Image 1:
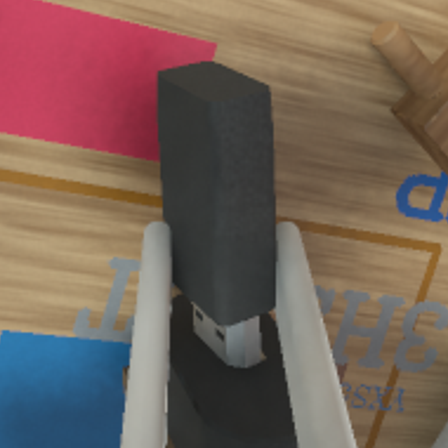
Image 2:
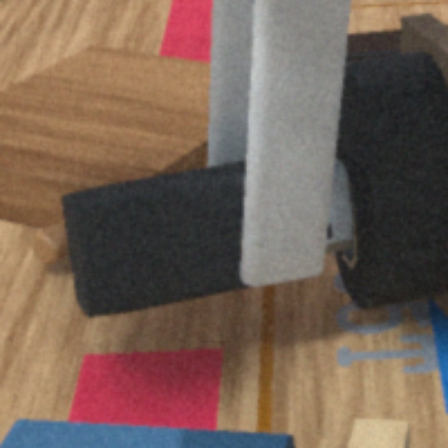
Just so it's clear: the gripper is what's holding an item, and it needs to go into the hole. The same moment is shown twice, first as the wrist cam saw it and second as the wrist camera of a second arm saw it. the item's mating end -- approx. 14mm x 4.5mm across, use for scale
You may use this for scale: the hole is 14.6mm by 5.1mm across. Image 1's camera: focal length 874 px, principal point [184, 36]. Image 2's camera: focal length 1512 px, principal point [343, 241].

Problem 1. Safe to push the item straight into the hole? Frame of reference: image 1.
Not yet. Swing the item's tail end 2.4° right and 2.0° farther from the camera, pivoting on its tip. Roll it 10.7° clockwise, as seen from its tail end. Shift the item 4.0 mm farther from the camera. Then push it straight in.
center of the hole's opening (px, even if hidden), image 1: [226, 334]
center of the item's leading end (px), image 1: [223, 344]
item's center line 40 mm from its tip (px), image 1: [211, 96]
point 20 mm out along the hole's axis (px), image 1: [226, 216]
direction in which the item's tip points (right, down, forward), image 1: [0.05, 0.96, 0.26]
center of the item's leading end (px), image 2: [346, 204]
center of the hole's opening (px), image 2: [348, 220]
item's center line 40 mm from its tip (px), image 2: [92, 253]
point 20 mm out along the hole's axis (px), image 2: [224, 243]
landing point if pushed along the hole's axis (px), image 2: [351, 203]
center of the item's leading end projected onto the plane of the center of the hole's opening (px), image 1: [222, 349]
